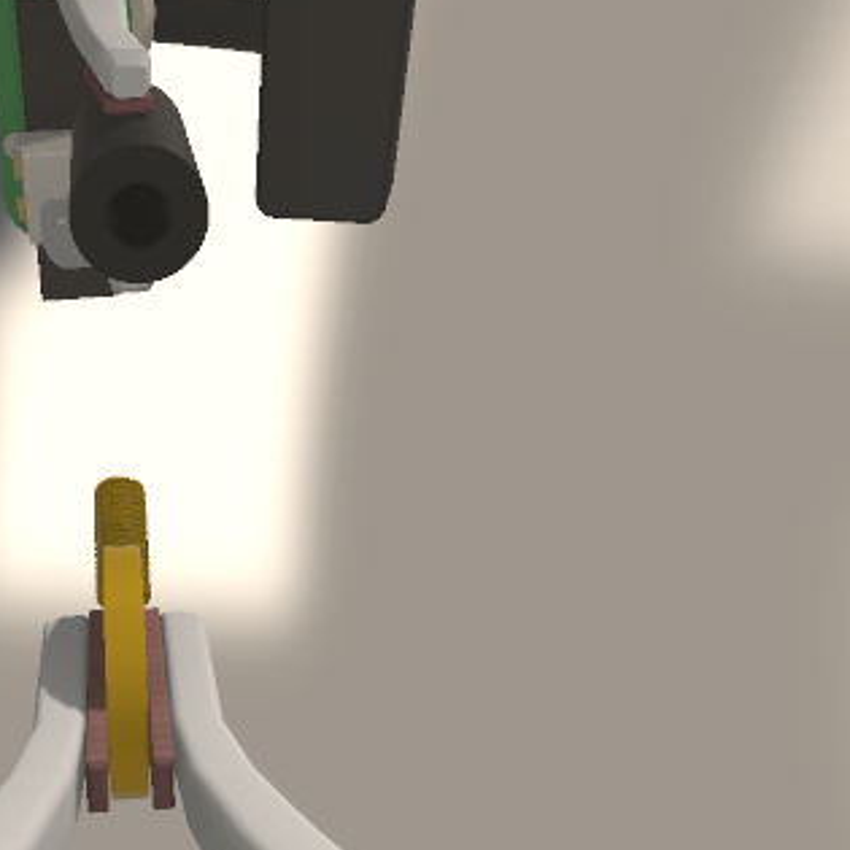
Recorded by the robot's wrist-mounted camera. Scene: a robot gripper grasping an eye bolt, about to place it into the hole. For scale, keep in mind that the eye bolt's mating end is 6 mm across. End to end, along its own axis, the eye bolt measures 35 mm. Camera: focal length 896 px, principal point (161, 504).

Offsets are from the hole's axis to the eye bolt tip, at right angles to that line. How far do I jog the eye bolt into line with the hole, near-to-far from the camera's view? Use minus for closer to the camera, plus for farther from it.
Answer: -27.3 mm
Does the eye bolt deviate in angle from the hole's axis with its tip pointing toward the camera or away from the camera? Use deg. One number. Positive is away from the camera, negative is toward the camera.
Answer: -16
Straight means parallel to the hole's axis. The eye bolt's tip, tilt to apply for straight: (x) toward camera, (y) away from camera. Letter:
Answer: y
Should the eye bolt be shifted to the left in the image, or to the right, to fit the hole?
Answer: It should be shifted to the right.
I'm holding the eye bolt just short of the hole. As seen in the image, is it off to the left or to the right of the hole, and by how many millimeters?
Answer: To the left, 4.7 mm
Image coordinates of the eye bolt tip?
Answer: (119, 490)
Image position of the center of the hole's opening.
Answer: (139, 217)
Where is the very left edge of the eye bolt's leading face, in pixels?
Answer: (94, 492)
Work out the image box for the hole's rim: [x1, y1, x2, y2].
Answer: [107, 184, 171, 248]
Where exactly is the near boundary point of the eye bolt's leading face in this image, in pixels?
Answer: (117, 474)
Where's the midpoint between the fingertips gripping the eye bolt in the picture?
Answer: (124, 629)
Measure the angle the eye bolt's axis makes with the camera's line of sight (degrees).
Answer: 52°
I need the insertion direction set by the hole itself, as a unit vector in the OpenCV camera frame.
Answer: [-0.07, -0.60, 0.79]
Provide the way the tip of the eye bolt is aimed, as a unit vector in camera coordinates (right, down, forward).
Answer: [-0.06, -0.80, 0.60]
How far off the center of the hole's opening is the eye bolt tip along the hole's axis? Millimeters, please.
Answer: 12.4 mm
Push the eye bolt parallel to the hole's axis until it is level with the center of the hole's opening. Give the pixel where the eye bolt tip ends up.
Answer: (116, 432)
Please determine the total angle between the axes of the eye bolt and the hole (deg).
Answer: 16°
